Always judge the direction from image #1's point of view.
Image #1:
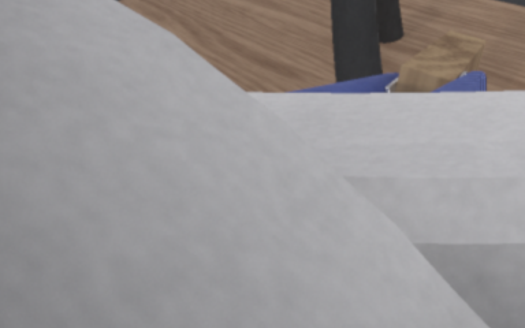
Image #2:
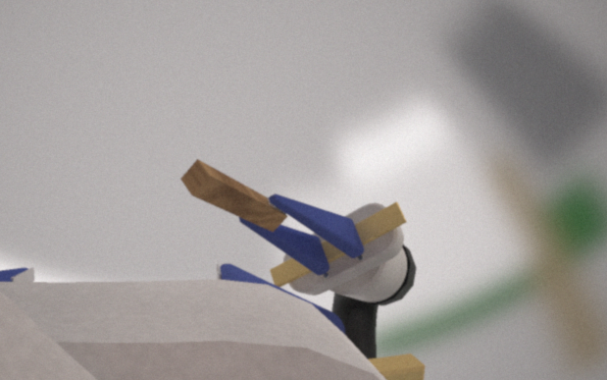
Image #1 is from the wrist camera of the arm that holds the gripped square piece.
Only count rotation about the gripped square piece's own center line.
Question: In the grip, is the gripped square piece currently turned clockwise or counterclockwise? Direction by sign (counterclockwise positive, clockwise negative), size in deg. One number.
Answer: -19
